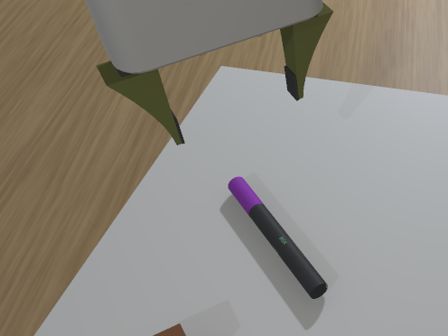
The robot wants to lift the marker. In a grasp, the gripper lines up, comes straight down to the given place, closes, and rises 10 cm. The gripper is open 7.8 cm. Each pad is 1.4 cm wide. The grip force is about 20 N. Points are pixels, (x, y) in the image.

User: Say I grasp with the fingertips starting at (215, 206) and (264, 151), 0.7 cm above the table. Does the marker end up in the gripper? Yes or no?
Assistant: No
